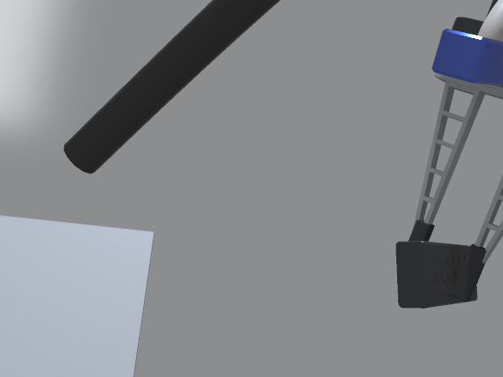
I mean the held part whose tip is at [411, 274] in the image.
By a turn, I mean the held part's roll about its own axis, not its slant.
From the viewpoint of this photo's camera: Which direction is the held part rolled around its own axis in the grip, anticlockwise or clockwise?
anticlockwise
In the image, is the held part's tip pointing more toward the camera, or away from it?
toward
